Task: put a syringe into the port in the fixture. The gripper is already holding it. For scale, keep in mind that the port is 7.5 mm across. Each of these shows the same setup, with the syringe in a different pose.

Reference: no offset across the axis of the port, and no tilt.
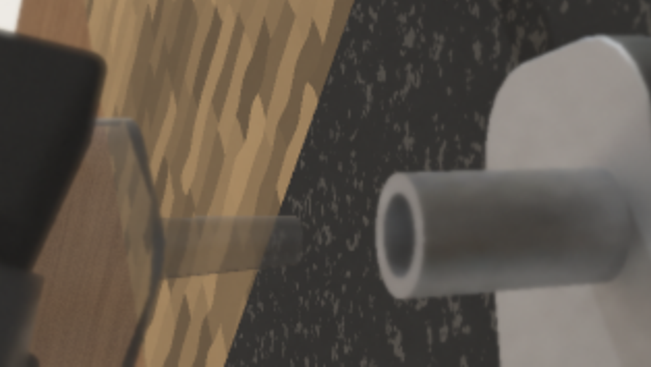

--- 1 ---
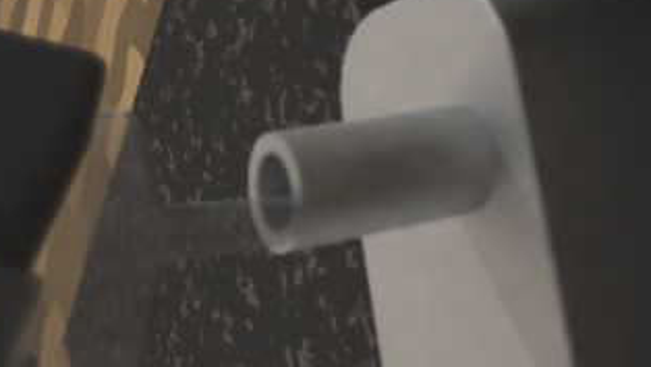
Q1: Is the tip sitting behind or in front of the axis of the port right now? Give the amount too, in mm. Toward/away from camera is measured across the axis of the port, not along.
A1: 4.0 mm in front
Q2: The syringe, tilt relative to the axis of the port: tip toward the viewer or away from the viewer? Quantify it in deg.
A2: 3.4 degrees toward
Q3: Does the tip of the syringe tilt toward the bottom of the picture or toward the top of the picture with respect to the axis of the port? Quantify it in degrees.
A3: 3.9 degrees down
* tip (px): (289, 219)
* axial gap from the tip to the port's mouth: 0.7 mm

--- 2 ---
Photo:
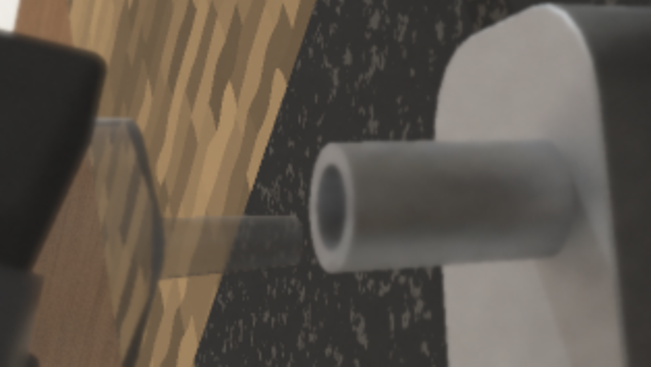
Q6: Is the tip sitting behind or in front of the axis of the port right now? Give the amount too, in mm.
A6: 2.2 mm behind
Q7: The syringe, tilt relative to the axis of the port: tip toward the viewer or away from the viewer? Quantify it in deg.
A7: 0.0 degrees
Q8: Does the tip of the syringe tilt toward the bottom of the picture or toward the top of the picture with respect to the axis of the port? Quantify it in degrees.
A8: 0.0 degrees
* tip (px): (295, 240)
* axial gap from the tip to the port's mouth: 2.6 mm

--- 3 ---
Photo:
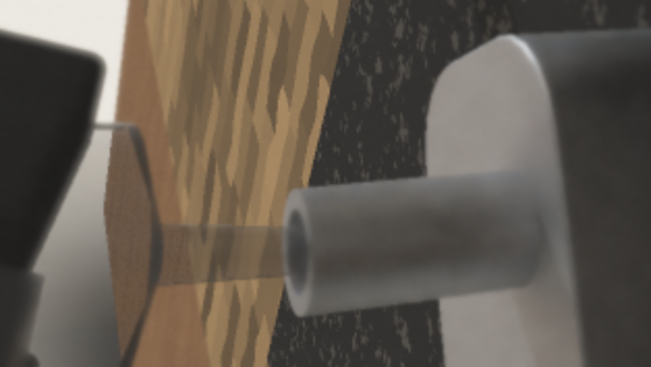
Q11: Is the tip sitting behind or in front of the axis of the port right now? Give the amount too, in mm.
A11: 3.3 mm in front
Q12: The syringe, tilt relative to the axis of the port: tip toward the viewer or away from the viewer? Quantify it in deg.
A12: 4.7 degrees away
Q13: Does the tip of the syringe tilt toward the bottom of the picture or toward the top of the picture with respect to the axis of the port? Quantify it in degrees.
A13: 4.4 degrees down
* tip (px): (295, 251)
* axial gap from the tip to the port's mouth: 1.0 mm

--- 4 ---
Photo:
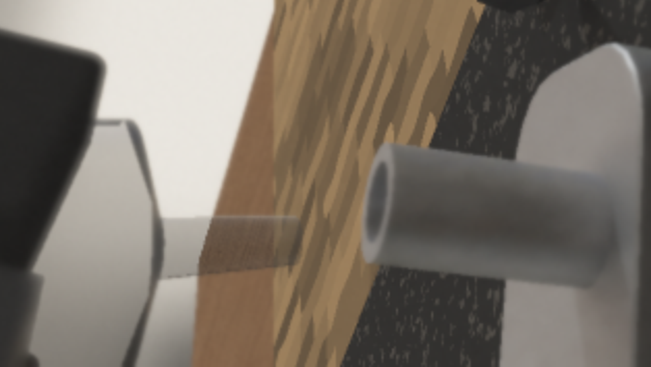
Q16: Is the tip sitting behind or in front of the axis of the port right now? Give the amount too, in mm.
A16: 4.7 mm in front
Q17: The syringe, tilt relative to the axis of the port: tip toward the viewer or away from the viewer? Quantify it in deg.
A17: 9.2 degrees away
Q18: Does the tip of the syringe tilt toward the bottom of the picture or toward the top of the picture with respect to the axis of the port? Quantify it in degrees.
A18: 8.9 degrees up
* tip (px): (295, 240)
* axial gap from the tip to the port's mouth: 8.0 mm

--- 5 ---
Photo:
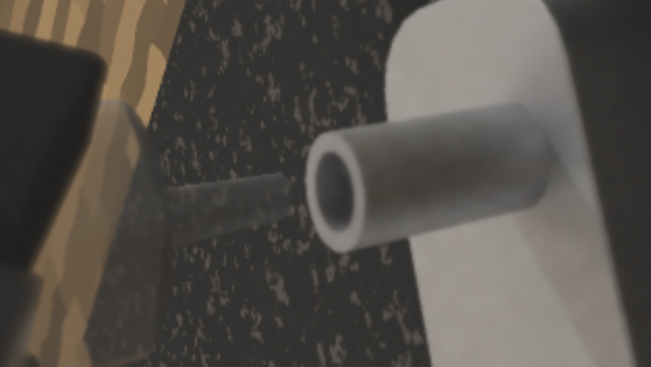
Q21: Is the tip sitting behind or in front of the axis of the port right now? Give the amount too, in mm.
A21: 0.3 mm behind
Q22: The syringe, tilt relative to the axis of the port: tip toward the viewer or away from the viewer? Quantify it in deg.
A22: 0.1 degrees away
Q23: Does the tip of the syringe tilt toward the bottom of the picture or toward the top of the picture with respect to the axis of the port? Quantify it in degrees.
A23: 0.0 degrees
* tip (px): (282, 195)
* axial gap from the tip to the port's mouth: 5.3 mm

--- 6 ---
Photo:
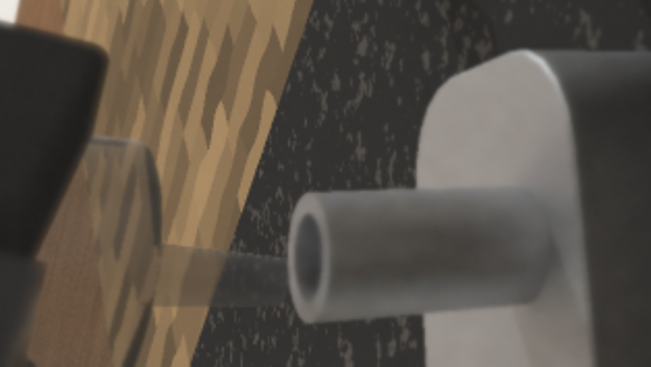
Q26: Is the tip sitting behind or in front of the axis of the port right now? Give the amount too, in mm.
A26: 2.1 mm behind
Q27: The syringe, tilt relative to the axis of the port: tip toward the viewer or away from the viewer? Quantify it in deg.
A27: 6.0 degrees away
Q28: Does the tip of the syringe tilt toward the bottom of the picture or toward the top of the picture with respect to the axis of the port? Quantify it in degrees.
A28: 6.3 degrees down
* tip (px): (280, 281)
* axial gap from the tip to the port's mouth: 1.9 mm

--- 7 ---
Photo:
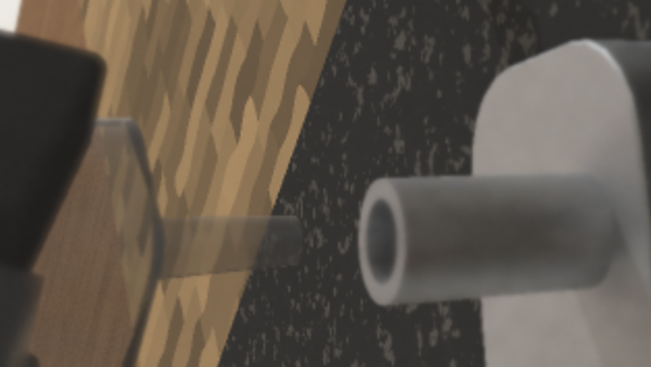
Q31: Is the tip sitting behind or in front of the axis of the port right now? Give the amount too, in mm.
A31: 0.2 mm in front
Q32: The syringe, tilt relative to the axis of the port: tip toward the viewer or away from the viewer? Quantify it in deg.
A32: 0.0 degrees
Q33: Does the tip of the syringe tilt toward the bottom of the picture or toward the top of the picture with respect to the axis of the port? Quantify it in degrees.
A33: 0.0 degrees
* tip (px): (295, 240)
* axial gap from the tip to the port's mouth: 8.4 mm
